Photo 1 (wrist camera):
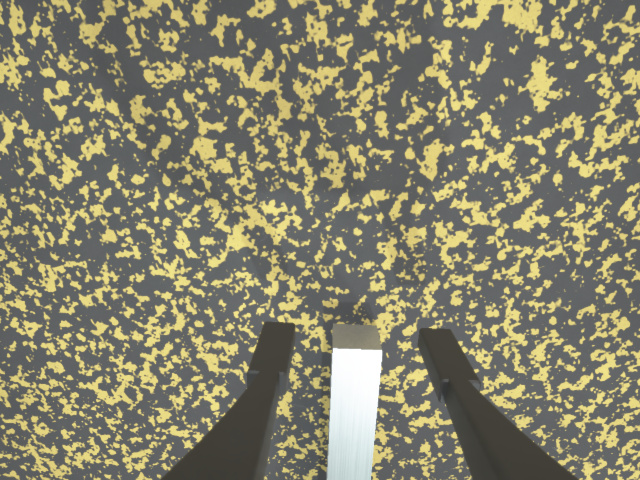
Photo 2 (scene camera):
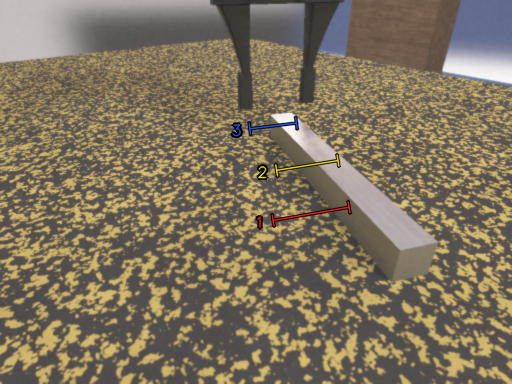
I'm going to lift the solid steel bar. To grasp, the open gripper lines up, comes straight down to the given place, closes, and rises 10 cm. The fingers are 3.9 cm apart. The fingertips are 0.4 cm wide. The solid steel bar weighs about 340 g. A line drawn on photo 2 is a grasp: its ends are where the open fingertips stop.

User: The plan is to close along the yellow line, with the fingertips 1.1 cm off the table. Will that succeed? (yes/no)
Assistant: yes
